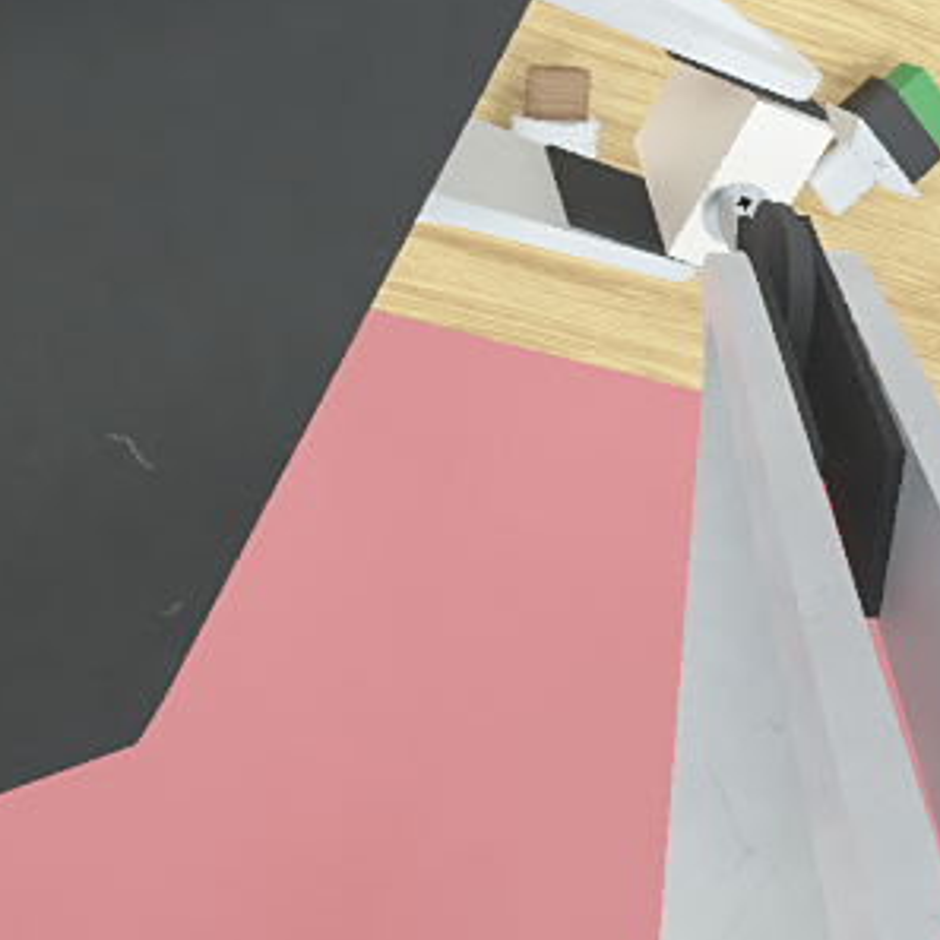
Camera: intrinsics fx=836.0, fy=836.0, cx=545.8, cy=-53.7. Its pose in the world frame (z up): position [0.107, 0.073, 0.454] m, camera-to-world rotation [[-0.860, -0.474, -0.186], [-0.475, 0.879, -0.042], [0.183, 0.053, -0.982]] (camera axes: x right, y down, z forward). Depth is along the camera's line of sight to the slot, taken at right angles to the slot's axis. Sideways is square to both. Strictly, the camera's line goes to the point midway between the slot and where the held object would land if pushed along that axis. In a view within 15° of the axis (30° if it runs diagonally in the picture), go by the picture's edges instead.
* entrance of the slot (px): [737, 213]
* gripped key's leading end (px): [723, 201]
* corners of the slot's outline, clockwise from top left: [742, 195], [753, 199], [733, 232], [722, 227]
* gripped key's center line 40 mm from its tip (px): [779, 310]
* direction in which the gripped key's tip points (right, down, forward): [0.03, -0.04, 1.00]
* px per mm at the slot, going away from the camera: 4.8
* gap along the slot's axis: 0.5 mm
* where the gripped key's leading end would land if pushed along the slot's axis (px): [722, 199]
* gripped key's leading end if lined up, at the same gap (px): [738, 215]
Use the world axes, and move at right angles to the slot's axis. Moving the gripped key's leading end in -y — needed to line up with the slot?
no
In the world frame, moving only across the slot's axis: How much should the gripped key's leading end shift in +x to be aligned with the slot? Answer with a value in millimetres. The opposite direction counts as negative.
-4.0
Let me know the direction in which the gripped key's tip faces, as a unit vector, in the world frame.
[-0.19, -0.09, -0.98]
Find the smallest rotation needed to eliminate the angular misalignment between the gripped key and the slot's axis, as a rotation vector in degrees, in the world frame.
[-10, -11, 3]
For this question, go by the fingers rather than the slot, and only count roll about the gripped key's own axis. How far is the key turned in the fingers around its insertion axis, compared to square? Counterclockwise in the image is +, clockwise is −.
-9°
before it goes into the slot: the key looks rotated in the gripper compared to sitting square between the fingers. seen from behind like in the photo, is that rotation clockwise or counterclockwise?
clockwise
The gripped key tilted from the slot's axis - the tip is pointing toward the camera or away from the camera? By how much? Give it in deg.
away, 15°
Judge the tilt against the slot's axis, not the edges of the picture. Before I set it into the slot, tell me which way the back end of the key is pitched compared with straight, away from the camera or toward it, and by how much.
Toward the camera by 15°
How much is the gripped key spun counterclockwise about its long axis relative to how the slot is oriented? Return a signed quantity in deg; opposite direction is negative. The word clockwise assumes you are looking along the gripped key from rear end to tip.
18
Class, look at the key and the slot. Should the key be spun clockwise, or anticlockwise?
clockwise
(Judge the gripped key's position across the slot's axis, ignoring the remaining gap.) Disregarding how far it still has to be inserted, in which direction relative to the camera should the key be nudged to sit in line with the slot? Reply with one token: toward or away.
away
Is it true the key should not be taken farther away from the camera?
No
